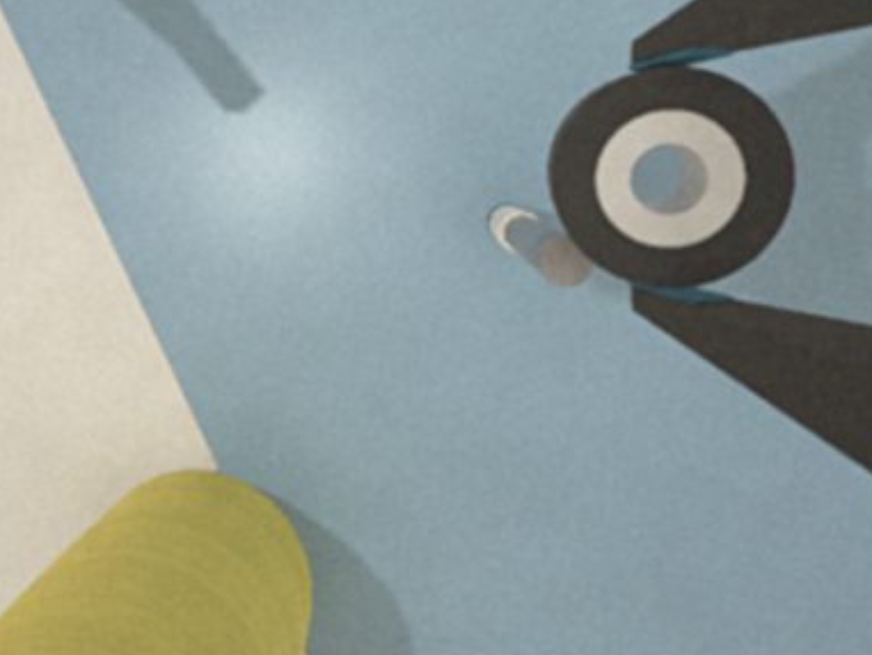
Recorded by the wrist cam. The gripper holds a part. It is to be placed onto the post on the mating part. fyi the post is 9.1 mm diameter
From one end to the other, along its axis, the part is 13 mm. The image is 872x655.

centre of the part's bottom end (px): (649, 171)
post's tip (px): (566, 261)
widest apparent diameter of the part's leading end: 212 px
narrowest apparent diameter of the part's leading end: 195 px
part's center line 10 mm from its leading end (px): (663, 176)
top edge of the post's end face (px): (566, 234)
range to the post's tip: 11.7 cm
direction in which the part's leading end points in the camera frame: [0.23, -0.10, 0.97]
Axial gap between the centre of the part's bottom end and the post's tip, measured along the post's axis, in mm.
Unclear when looking along the axis: roughly 0 to 6 mm. A look from the side would settle it.
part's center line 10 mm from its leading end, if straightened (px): (671, 170)
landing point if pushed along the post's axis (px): (642, 171)
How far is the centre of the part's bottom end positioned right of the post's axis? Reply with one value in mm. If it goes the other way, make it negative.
+12.5
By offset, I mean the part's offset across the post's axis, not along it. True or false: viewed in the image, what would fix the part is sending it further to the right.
False
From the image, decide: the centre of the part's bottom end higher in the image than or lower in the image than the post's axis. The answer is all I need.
higher
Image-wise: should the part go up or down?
Down
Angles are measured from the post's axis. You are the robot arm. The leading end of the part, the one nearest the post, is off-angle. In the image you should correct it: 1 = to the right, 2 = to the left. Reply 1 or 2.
2
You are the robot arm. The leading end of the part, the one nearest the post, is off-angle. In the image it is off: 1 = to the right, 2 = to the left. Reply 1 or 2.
1
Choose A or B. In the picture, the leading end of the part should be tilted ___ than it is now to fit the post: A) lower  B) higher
A
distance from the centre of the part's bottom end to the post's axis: 19.9 mm
